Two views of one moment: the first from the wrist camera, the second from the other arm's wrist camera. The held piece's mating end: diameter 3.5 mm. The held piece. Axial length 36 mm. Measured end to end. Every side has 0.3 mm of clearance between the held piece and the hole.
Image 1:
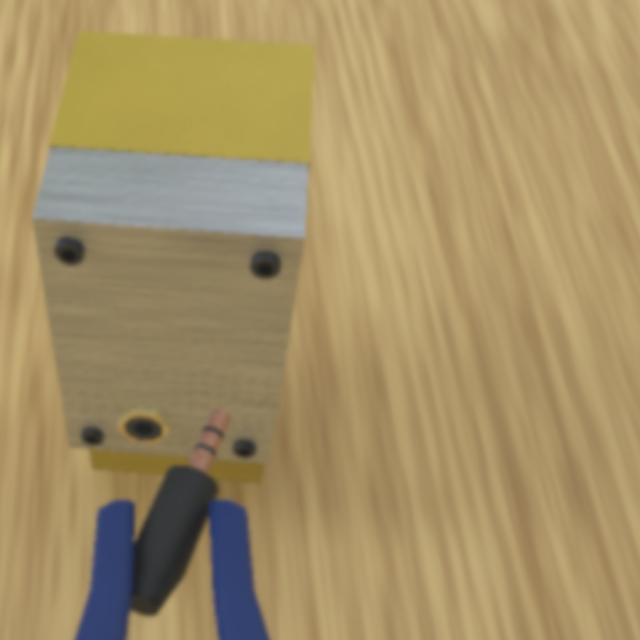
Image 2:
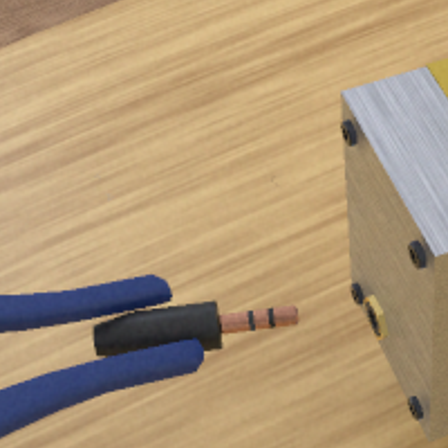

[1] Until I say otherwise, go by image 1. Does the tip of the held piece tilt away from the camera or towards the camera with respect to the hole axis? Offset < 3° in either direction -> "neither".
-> neither

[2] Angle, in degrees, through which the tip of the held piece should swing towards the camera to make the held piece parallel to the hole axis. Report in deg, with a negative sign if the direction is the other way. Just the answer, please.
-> -1

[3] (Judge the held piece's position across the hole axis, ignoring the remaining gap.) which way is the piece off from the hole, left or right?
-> right

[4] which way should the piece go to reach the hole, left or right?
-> left

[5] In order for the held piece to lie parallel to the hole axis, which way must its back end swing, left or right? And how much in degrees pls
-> Right, 14°

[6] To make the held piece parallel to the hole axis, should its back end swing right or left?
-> Right

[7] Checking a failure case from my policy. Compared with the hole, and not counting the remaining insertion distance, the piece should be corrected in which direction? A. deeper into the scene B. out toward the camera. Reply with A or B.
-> A
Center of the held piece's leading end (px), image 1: (221, 413)
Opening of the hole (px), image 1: (143, 428)
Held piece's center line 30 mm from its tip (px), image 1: (154, 570)
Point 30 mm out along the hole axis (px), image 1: (124, 559)
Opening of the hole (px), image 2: (372, 319)
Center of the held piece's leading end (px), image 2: (298, 314)
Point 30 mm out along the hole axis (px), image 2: (236, 366)
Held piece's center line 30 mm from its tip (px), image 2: (129, 336)
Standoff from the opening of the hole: 19.8 mm
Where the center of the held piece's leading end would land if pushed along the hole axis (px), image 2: (402, 278)
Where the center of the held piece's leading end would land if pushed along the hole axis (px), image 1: (230, 320)

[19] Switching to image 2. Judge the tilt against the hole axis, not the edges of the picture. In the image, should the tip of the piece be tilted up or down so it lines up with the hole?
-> up

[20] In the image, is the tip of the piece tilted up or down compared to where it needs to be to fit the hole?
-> down
